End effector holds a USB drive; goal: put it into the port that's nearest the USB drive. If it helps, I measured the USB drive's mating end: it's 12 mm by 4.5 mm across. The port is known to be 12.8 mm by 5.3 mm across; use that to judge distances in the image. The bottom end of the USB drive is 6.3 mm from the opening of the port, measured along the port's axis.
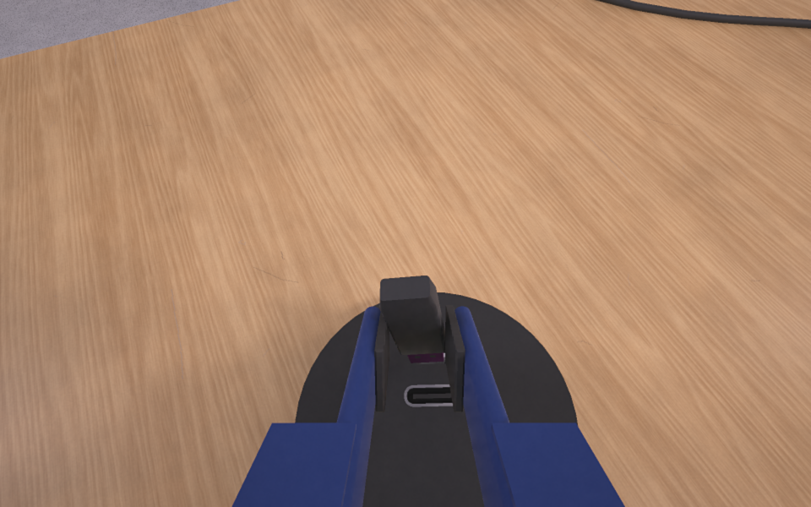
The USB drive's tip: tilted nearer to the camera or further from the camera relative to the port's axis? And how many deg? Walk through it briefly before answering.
Tip at (427, 356)
30 mm back along its center line: (415, 319)
If it were straight, that would be at (430, 322)
The difference has a component of 1.9 px further from the camera
At about 3.1 px/mm, that's 1.9 / 3.1 = 0.6 mm
Its upper end leans asin(0.6 / 30) = 1° that way, so its tip points nearer to the camera
Final answer: 1° nearer

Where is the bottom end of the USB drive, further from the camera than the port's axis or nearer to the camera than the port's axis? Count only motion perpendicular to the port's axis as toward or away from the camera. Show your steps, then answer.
Tip at (427, 356), port at (432, 357)
Gap along the axis ≈ 6.3 mm
Pushed straight in, it lands at (426, 362)
Its miss has a component of 6.0 px nearer to the camera
Scale that way ≈ 2.63 px/mm
Offset = 6.0 / 2.63 = 2.3 mm
Final answer: Nearer

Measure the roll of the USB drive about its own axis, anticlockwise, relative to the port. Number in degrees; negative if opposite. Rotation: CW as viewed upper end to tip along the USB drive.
-1

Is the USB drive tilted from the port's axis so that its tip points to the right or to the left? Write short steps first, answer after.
Tip at (427, 356)
30 mm back along its center line: (415, 319)
If it were straight, that would be at (430, 322)
The difference has a component of 15.3 px to the left
At about 3.34 px/mm, that's 15.3 / 3.34 = 4.6 mm
Its upper end leans asin(4.6 / 30) = 9° that way, so its tip points to the right
Final answer: Right
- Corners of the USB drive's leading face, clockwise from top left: (410, 351), (443, 349), (444, 361), (410, 363)
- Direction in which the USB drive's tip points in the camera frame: [0.16, 0.56, 0.81]
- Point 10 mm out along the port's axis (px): (433, 347)
